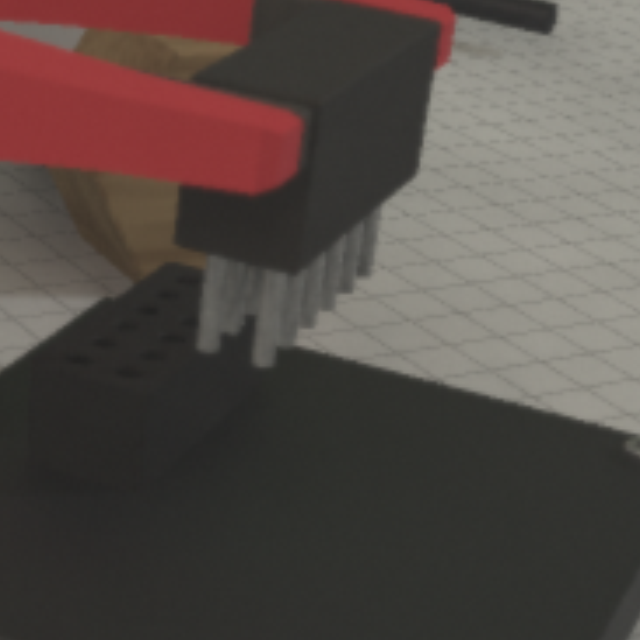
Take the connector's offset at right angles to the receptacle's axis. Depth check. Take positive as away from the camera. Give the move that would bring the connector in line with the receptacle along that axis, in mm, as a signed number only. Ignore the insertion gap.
+17.3
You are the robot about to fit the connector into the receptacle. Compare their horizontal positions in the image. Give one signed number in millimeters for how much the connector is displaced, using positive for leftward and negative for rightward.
-11.9 mm
